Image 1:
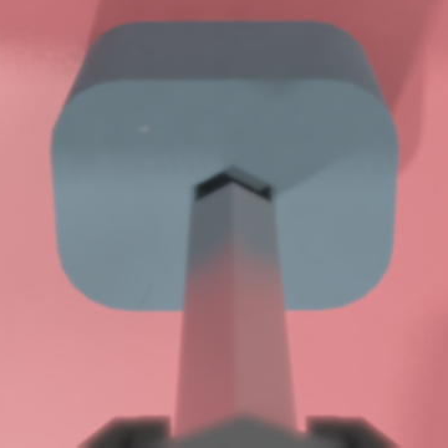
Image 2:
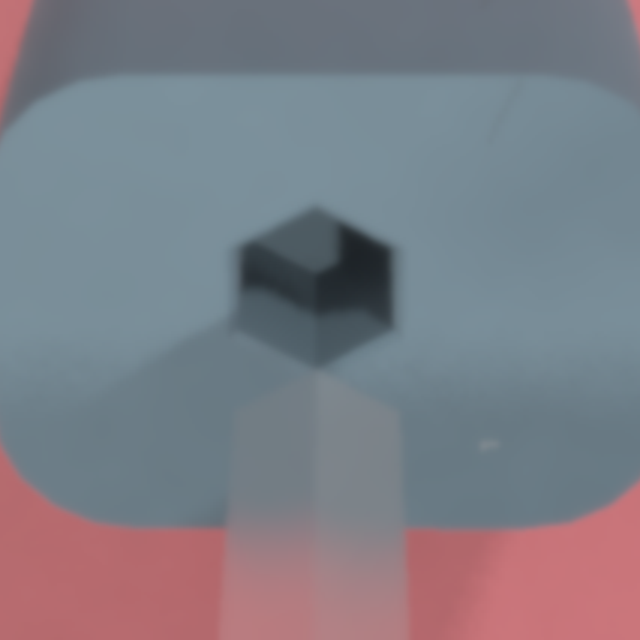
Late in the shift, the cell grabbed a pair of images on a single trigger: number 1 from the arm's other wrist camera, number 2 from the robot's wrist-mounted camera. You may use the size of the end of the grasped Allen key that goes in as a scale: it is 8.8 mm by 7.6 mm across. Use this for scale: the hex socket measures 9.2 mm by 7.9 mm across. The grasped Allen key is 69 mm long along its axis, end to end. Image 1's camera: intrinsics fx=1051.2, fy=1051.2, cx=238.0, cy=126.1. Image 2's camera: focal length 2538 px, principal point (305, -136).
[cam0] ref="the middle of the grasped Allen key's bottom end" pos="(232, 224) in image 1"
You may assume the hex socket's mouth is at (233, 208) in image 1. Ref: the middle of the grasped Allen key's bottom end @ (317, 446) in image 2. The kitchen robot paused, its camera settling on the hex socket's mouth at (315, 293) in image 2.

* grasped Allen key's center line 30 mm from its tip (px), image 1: (235, 424)
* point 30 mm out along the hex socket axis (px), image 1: (233, 378)
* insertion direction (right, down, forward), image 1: [0.00, -0.35, 0.94]
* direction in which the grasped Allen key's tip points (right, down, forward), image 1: [-0.01, -0.35, 0.94]
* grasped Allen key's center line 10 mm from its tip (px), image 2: (315, 573)
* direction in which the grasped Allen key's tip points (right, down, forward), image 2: [0.01, -0.33, 0.94]
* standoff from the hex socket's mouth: 0.94 cm
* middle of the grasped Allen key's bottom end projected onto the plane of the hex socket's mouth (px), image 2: (317, 343)
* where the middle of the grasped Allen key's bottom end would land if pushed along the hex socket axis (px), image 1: (232, 183)

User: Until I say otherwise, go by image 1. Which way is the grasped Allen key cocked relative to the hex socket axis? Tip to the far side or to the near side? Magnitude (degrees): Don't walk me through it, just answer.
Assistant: 0°

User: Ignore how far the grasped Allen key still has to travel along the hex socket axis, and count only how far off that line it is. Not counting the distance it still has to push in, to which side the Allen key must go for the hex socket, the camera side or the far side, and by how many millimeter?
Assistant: To the far side, 2.8 mm.

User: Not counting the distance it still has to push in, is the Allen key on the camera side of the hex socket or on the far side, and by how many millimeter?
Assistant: On the camera side, 2.8 mm.

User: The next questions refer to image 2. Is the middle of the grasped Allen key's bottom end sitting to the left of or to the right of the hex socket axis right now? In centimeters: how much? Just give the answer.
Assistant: right, 0.01 cm
